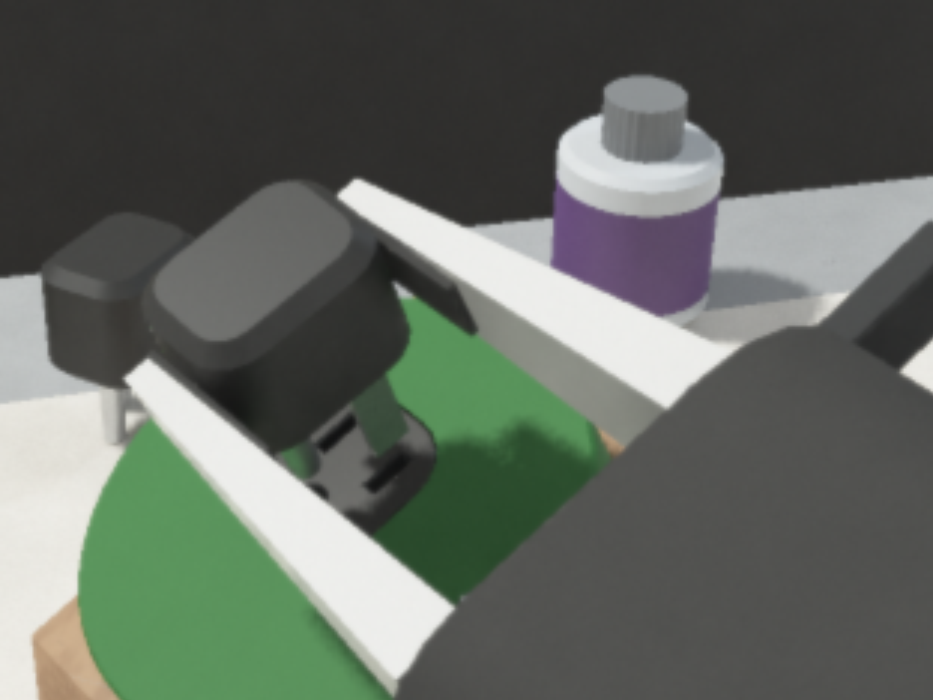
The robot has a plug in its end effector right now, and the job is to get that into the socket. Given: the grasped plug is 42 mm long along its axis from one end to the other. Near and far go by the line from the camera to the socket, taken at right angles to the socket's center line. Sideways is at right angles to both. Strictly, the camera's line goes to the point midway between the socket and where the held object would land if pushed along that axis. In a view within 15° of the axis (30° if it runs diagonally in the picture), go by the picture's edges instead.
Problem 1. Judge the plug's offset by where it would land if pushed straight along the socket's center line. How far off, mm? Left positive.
-2.6 mm
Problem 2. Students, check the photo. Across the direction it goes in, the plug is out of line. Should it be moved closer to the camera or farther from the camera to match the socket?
Farther
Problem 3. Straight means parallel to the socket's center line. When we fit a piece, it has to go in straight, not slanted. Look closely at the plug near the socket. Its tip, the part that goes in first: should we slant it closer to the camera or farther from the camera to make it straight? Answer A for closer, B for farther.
A
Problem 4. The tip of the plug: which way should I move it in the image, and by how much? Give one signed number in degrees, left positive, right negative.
-4°
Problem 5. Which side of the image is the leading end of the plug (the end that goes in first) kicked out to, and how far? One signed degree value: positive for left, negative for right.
4°
